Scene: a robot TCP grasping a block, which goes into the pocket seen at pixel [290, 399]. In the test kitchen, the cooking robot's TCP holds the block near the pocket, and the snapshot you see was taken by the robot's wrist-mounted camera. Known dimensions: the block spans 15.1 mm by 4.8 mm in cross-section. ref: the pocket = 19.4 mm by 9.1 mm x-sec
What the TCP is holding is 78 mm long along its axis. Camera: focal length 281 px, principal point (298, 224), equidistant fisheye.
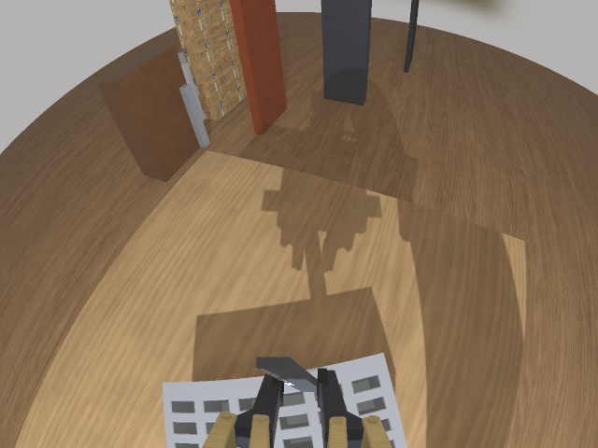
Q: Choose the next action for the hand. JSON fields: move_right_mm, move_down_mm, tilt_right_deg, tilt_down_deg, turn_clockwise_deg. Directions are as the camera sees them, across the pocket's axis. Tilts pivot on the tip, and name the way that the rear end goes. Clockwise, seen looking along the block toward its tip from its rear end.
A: {"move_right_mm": -16.7, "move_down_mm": 7.1, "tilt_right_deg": 12, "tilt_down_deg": 6, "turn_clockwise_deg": -11}
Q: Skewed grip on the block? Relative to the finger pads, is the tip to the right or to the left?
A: right
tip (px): (313, 388)
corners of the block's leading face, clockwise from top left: (302, 385), (324, 384), (324, 391), (302, 392)
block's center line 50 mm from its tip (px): (291, 374)
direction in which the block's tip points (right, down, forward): [0.27, 0.65, 0.71]
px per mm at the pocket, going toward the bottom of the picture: 1.3
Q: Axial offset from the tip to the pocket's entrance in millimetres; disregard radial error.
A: Can't tell exactly when looking along the axis: roughly 7 to 29 mm. A look from the side would help.
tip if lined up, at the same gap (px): (288, 398)
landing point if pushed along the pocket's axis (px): (313, 389)
